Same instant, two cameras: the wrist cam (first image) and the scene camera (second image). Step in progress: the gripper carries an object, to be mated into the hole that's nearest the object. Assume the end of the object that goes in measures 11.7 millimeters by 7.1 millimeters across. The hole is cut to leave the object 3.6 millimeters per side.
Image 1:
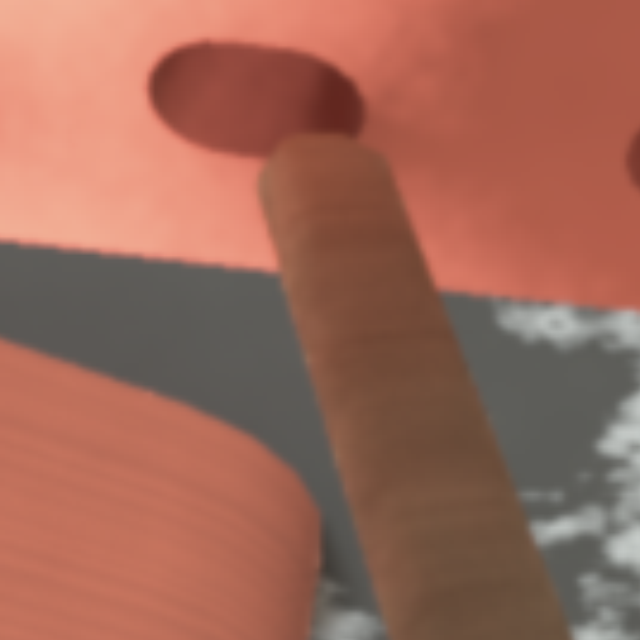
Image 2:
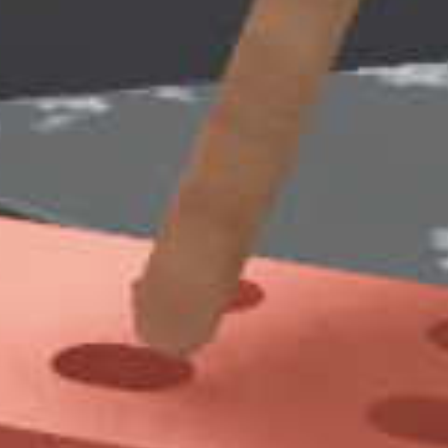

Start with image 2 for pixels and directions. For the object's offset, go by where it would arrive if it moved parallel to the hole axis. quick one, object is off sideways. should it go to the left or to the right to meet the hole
to the left

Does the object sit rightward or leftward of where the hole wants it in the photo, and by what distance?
Rightward, 4.8 mm

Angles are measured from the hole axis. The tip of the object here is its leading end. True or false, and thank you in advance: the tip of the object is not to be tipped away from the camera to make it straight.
False

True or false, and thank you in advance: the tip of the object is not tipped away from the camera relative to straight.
True

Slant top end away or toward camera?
toward

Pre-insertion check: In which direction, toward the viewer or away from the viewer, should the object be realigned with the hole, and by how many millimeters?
Away from the viewer, 2.9 mm

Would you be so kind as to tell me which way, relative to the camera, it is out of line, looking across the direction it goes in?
Toward the camera

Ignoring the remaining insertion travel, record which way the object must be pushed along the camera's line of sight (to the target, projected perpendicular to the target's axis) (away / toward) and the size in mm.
Away, 2.9 mm

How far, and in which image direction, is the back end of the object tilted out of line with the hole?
21° to the right

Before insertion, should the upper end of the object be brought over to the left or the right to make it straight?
left

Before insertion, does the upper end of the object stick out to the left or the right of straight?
right
